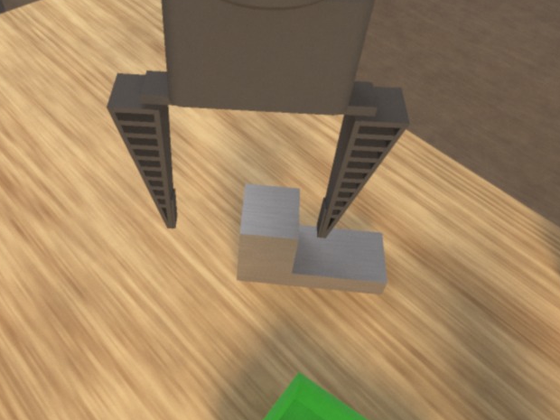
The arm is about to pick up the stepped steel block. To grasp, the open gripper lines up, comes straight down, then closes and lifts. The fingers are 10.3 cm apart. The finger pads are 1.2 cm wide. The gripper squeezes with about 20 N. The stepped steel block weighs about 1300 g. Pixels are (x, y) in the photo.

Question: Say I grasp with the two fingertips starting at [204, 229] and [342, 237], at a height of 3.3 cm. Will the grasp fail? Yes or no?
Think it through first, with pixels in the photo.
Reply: Way in: clear.
The fingers overlap it by 2.5 cm from their tips.
Width at the pads: 4.0 cm
Once gripped, the pads press on it head-on.
Weight: about 1300 g
Center of mass: [290, 243], 1.7 cm horizontally from the middle of where it's gripped
The pads can hold that.
Answer: No
